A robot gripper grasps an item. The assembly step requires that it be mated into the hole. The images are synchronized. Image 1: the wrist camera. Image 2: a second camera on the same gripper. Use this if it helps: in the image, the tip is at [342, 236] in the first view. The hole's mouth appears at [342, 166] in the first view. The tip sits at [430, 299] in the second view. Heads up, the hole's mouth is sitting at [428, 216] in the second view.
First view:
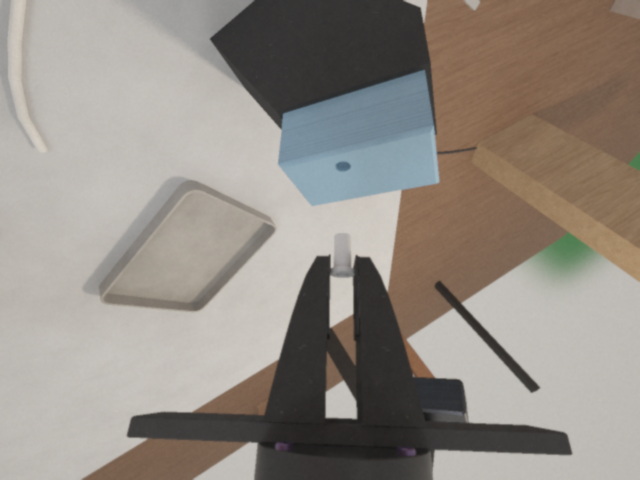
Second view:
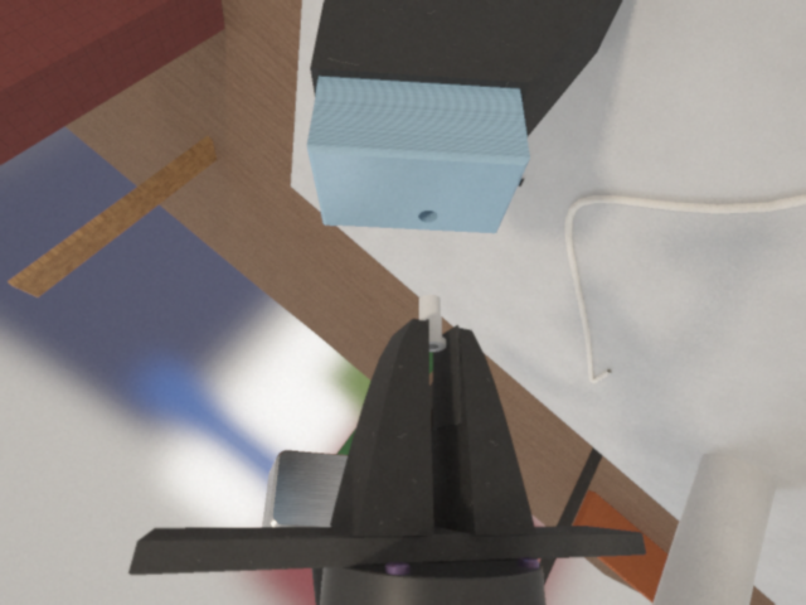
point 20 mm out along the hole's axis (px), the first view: [342, 202]
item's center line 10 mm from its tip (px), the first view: [342, 258]
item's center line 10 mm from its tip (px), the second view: [430, 326]
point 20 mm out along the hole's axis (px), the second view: [428, 260]
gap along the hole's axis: 36.4 mm
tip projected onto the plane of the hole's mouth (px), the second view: [429, 214]
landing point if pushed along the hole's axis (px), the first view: [342, 168]
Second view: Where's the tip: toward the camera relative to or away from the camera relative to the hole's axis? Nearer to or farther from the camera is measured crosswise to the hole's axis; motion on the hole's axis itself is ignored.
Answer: toward
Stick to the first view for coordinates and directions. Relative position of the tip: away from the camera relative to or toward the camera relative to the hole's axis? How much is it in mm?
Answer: 1.3 mm away
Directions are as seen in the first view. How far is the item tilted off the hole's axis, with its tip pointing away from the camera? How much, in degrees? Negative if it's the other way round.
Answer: -1
